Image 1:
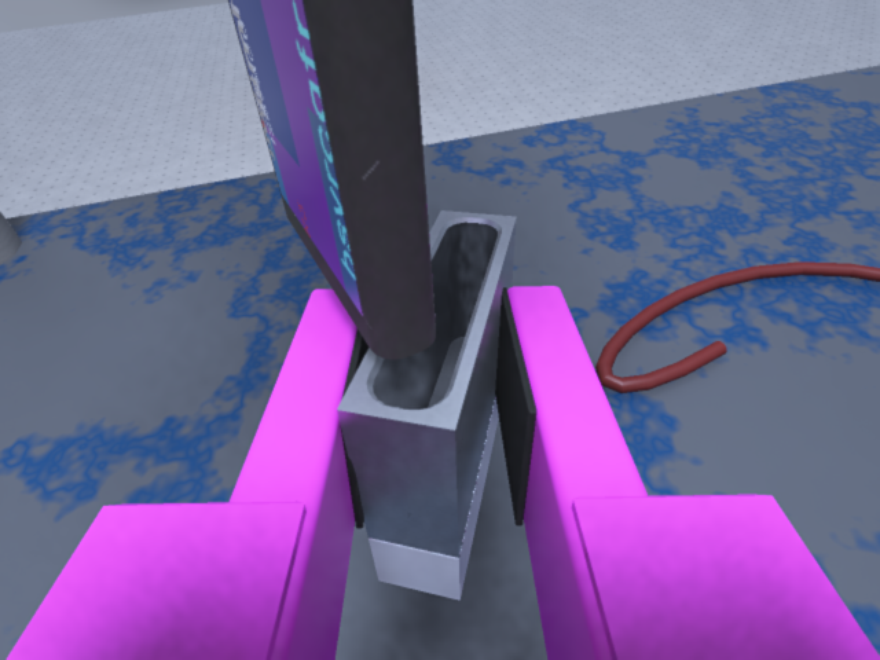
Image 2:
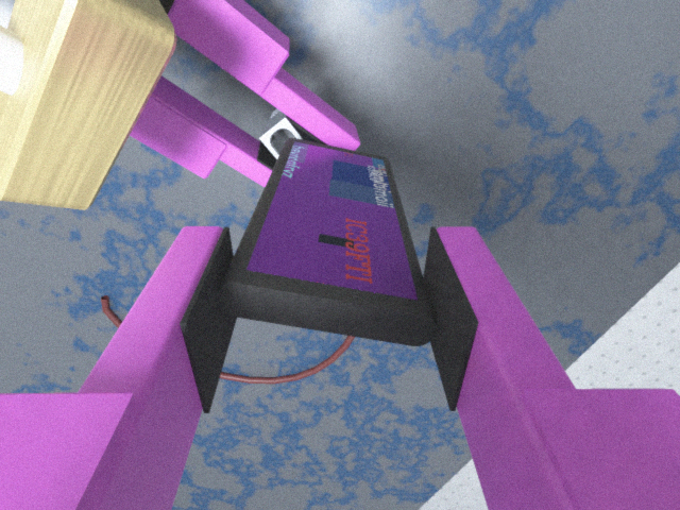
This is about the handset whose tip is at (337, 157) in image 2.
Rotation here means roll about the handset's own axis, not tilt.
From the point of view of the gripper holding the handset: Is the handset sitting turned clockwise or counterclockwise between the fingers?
clockwise

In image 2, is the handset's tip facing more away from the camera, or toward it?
away

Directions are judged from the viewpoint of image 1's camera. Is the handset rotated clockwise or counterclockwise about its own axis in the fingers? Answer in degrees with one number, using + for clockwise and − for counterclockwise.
+11.1

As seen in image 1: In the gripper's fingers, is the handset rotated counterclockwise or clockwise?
clockwise
